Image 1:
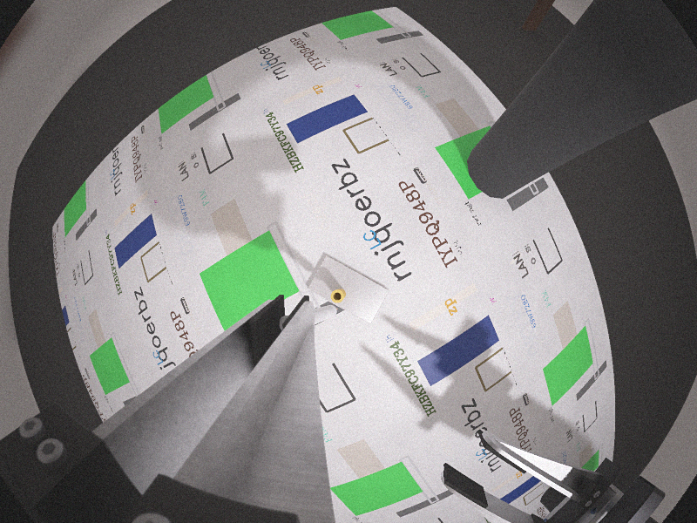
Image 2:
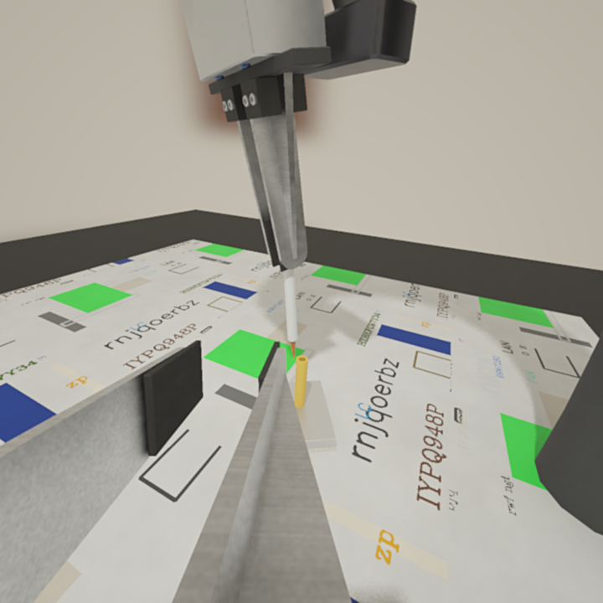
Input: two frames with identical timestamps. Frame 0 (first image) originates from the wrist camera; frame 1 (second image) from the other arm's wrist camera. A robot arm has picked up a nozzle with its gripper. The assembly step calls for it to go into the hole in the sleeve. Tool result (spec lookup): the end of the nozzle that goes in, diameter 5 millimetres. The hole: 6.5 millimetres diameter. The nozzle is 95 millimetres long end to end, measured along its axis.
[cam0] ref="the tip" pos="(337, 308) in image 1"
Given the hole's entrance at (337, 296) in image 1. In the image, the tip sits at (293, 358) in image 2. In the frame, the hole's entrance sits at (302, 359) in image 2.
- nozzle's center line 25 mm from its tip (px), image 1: (328, 311)
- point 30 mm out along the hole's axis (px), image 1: (334, 298)
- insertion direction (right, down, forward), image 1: [0.02, 0.09, 1.00]
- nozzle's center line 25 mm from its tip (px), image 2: (292, 332)
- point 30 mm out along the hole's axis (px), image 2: (304, 330)
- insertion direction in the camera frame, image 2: [-0.05, 0.89, 0.44]
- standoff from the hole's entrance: 0.0052 m
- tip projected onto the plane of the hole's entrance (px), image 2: (293, 362)
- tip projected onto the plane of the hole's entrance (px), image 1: (337, 308)

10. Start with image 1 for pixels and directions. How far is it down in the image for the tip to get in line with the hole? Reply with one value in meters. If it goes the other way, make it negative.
-0.0096

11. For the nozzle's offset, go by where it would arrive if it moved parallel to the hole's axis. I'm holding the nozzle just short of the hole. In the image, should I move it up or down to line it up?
up

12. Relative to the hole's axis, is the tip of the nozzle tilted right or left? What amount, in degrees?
9.7° right

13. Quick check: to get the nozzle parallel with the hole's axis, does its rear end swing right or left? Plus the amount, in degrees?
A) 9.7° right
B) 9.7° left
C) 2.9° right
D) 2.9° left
A
